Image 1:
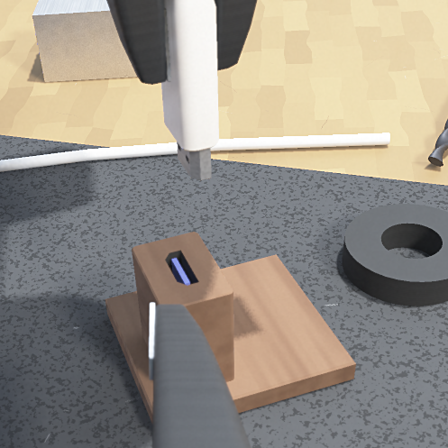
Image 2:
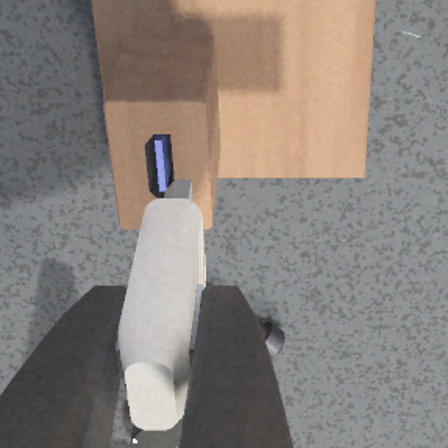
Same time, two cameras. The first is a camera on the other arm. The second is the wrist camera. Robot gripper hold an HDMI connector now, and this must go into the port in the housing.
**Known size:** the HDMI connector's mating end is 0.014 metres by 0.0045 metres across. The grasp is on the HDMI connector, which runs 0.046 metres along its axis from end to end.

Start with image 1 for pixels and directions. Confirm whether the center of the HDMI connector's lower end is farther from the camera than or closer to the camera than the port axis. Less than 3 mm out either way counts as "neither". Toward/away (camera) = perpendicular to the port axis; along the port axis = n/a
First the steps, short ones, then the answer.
Image 1: tip at (192, 166), port at (180, 268)
Image 2: tip at (180, 214), port at (160, 168)
Let g be the gap along the axis, d the offset away from image 1's camera, and s the offset to the right in image 1
s ≈ 4.8 mm
In image 1 it looks 24.3 mm out along the axis: 0.79 g + 0.62 d - 0.01 s = 24.3
In image 2 it looks 6.8 mm out along the axis: 0.5 g - 0.87 d + 0.03 s = 6.8
Solving: g = 25.4 mm, d = 6.9 mm
=> farther

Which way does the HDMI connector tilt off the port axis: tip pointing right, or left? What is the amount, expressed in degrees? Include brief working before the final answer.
Tip at (192, 166)
30 mm back along its center line: (186, 44)
If it were straight, that would be at (186, 44)
The difference has a component of 0.0 px left
At about 4.62 px/mm, that's 0.0 / 4.62 = 0.0 mm
Its tail end leans asin(0.0 / 30) = 0° that way
=> 0°
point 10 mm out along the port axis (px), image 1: (178, 236)
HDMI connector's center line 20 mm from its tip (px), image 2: (169, 284)
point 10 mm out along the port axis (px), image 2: (154, 195)
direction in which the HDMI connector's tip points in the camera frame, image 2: [0.00, -0.63, 0.77]
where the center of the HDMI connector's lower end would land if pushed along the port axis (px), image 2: (192, 144)
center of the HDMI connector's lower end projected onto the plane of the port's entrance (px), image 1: (197, 250)

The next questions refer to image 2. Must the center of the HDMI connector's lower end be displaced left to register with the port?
yes

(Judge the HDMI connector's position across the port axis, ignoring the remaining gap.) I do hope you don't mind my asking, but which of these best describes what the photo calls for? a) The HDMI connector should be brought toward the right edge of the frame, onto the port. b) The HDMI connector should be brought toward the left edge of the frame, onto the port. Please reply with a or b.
b
